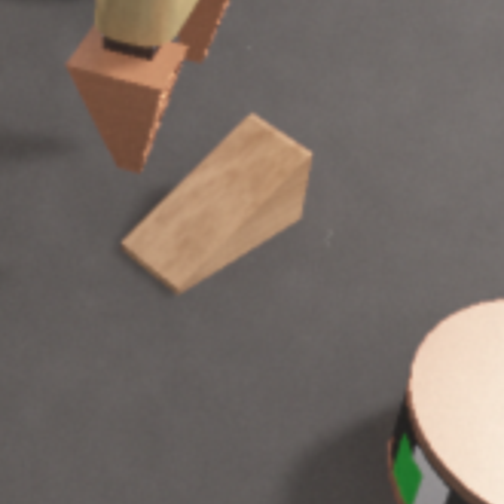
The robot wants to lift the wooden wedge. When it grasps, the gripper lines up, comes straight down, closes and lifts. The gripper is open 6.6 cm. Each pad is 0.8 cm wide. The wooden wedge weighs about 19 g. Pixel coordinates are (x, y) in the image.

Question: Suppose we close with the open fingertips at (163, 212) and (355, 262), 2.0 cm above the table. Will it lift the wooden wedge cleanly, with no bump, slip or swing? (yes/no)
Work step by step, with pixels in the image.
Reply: Way in: clear.
Between the pads: nothing. They close 0.7 cm short of it.
Answer: no
